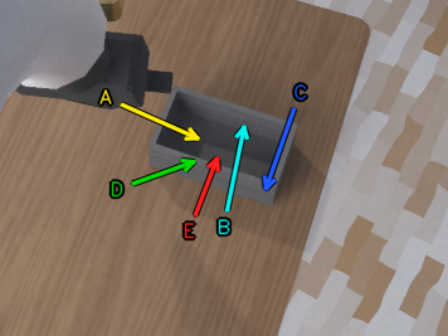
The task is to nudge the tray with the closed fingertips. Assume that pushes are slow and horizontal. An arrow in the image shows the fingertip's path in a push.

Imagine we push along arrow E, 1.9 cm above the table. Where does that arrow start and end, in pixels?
From (195, 214) to (217, 158)

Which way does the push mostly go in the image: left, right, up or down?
up

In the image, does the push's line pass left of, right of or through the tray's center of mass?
Through it

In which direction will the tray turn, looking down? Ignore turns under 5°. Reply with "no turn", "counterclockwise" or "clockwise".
no turn
